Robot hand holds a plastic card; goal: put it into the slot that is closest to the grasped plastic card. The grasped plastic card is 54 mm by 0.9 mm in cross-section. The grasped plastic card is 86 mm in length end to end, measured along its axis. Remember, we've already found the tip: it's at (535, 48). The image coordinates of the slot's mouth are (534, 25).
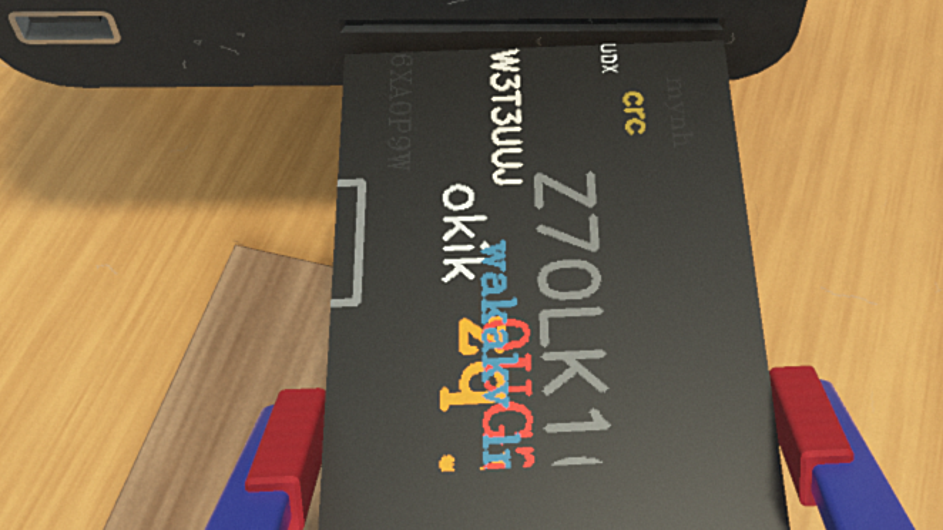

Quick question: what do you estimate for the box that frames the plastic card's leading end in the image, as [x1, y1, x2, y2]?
[354, 39, 713, 56]
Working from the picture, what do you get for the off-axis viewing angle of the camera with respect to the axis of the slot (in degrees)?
48°
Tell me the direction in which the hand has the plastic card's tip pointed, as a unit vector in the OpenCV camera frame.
[-0.06, -0.85, 0.53]
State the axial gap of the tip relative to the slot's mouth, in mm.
5 mm
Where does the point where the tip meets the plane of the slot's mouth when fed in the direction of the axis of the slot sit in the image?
(534, 24)
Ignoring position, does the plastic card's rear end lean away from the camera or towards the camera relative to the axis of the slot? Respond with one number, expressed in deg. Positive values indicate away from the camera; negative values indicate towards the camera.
4
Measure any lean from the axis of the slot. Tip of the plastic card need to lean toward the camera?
No
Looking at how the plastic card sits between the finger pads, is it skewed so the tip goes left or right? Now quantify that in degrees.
0°
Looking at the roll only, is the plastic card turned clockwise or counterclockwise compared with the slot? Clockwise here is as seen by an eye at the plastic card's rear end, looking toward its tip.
counterclockwise
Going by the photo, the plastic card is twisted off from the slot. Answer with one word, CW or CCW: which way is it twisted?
CCW
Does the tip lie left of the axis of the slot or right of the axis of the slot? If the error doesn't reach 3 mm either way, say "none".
none
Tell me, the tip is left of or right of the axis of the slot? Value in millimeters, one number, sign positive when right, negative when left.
0
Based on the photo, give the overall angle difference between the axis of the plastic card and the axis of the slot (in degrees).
4°
